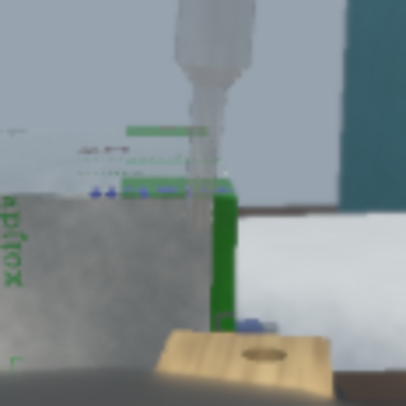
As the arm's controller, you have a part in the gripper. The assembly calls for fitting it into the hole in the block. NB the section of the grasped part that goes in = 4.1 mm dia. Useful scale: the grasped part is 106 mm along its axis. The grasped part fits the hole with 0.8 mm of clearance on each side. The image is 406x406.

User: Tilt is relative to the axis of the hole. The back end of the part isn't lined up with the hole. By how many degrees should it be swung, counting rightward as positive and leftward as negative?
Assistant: -5°
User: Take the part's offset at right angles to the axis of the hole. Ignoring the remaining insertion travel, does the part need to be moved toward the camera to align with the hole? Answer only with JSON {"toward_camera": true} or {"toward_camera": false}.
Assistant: {"toward_camera": true}
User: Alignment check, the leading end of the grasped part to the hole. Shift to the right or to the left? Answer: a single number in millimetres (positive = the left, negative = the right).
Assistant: -8.7
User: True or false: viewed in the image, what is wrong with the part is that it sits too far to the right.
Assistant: False
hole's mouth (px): (264, 354)
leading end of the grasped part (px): (197, 225)
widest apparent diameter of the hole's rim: 45 px
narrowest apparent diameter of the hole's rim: 15 px
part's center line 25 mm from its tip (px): (215, 22)
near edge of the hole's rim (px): (264, 362)
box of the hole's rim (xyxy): [241, 347, 287, 362]
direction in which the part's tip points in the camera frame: [-0.09, 0.93, 0.34]
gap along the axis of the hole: 15.2 mm
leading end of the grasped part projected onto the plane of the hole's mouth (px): (196, 341)
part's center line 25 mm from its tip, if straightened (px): (199, 19)
